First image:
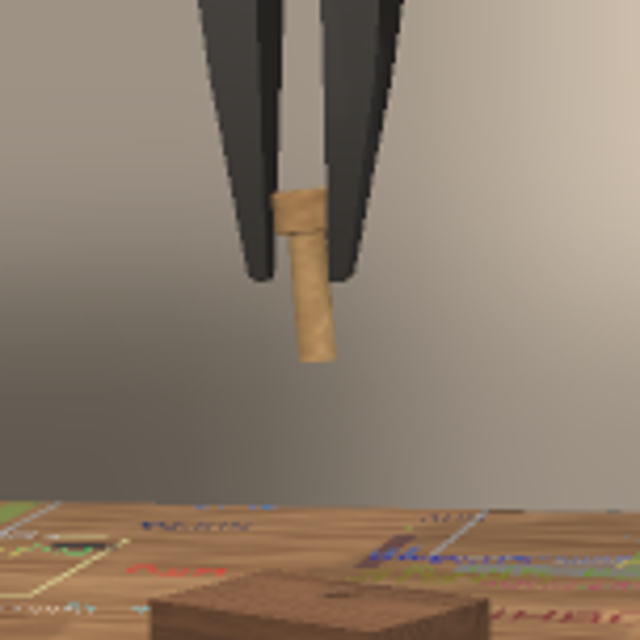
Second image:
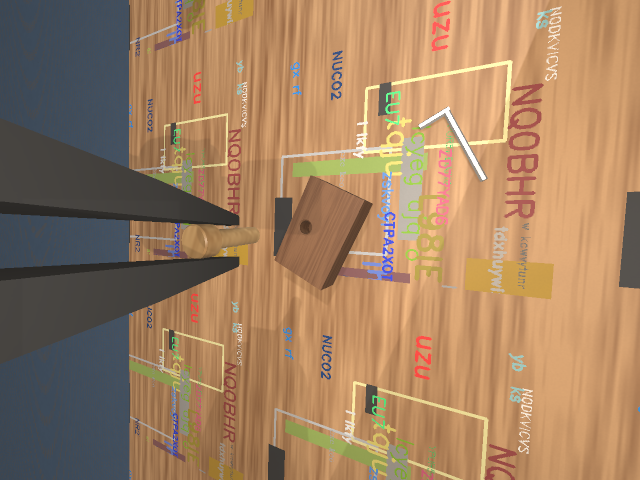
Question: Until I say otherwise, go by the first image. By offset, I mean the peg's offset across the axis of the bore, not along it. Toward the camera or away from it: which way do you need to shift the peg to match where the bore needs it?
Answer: Toward

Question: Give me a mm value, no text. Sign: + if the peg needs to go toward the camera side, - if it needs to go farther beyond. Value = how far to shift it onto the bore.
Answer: 3

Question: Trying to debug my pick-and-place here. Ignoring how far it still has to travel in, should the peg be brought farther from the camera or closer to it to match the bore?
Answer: Closer

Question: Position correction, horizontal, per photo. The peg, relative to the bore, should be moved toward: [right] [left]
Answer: Right

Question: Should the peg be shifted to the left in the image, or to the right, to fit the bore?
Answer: It should be shifted to the right.

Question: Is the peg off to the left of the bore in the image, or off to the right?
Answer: It's off to the left.

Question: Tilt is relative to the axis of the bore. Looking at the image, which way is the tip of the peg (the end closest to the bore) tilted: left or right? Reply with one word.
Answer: right
